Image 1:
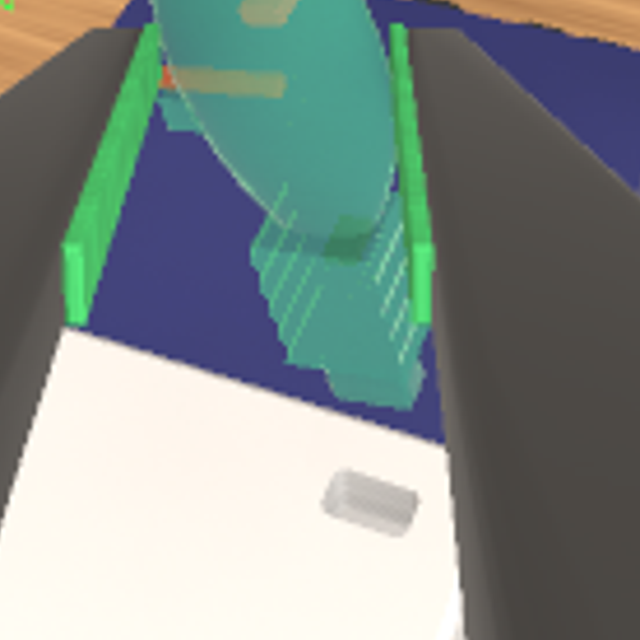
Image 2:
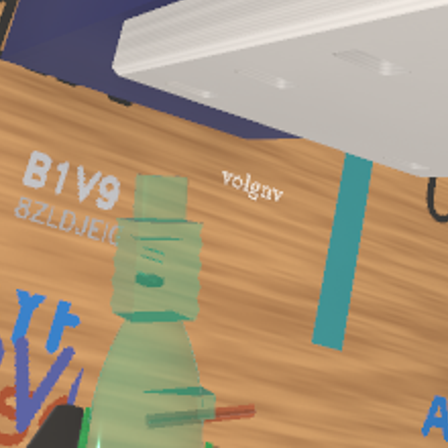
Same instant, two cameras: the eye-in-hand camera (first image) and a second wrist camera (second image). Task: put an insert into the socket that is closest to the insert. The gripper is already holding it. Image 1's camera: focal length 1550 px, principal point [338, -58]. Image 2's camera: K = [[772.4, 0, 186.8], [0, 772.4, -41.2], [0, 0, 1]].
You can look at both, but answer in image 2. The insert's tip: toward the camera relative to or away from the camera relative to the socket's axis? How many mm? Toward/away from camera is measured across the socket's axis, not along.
Away, 3 mm
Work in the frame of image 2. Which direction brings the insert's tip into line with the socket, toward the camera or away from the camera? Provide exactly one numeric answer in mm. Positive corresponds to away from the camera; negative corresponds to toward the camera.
-3
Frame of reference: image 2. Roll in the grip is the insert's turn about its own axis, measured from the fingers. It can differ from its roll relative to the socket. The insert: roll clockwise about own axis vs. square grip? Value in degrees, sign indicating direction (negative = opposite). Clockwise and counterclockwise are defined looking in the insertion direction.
21
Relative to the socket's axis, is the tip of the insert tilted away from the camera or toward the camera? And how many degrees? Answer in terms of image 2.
Toward, 6 deg
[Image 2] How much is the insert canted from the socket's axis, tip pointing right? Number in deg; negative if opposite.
-10
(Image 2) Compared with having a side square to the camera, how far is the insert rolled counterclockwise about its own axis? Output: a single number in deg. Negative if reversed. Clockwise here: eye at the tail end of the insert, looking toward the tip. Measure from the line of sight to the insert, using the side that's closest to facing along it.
-26
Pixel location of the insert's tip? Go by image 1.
[378, 385]
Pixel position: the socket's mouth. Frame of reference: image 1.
[370, 502]
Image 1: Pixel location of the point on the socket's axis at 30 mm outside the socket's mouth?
[357, 317]
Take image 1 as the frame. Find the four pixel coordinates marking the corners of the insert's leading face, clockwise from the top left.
[348, 362], [424, 374], [410, 410], [333, 397]
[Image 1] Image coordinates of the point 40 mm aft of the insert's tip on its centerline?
[277, 69]
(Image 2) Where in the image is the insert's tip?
[162, 175]
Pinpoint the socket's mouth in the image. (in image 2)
[191, 89]
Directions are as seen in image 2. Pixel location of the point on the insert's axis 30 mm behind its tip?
[150, 365]
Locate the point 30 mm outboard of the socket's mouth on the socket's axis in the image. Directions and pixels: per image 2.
[152, 267]
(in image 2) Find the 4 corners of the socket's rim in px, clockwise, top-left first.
[161, 83], [176, 80], [222, 96], [206, 98]
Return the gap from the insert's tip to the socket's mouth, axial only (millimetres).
15 mm
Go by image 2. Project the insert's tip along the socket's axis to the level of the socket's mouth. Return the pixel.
[181, 90]
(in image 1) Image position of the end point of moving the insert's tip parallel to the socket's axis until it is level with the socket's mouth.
[383, 474]
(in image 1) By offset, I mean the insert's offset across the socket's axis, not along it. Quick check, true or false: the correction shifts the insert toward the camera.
True
